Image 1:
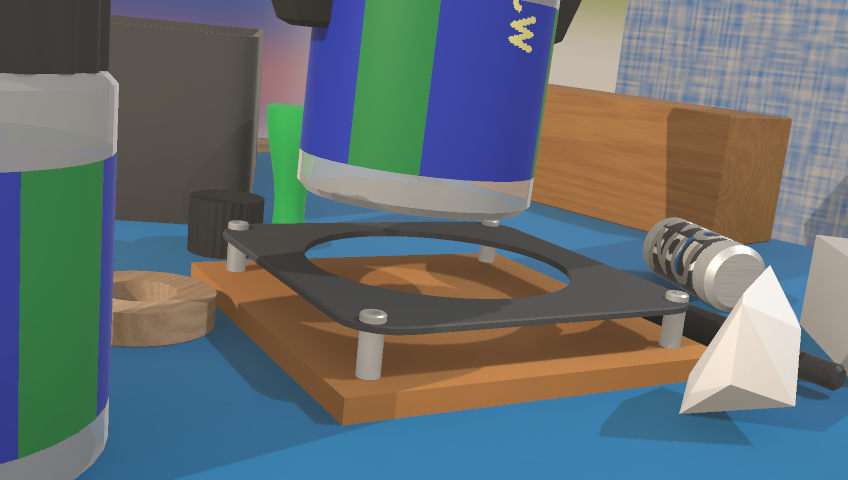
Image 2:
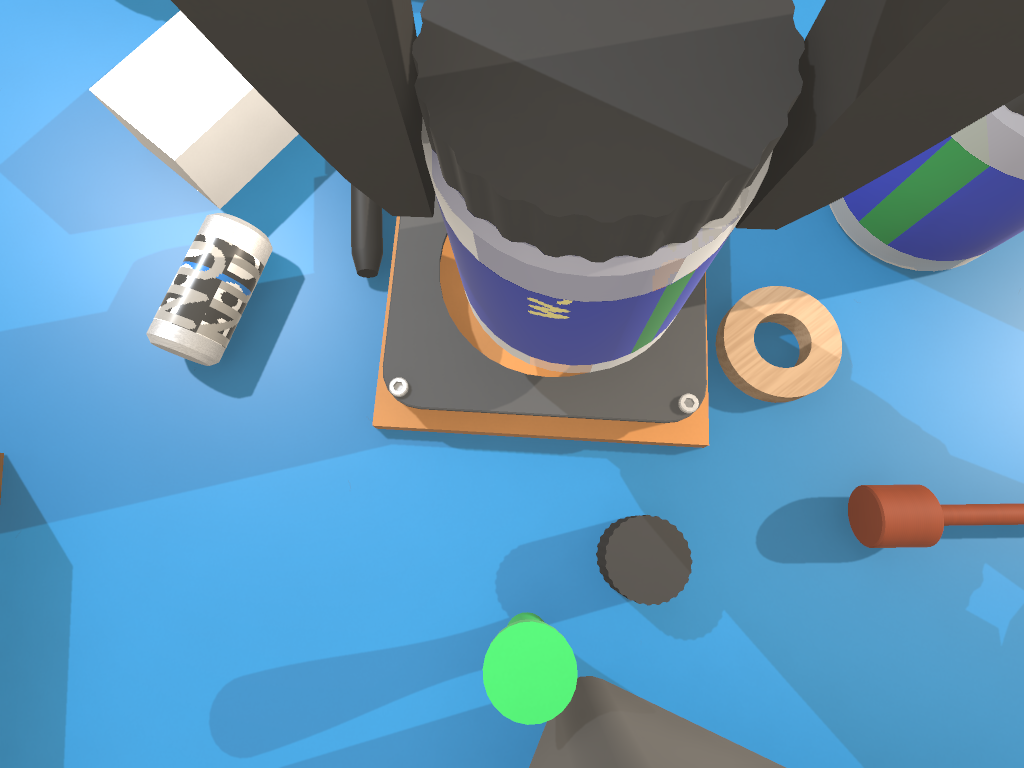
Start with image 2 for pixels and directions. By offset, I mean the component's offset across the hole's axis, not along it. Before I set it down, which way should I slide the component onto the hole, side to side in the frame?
Left
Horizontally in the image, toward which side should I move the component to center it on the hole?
The left.
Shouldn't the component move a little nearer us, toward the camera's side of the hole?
No
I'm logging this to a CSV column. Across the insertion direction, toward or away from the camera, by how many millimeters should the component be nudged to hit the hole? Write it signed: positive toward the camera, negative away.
-6.7
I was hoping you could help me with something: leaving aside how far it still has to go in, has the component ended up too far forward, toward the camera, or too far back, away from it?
forward
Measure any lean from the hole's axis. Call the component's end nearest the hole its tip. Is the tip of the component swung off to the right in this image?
Yes.
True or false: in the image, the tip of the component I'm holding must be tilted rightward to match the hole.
False
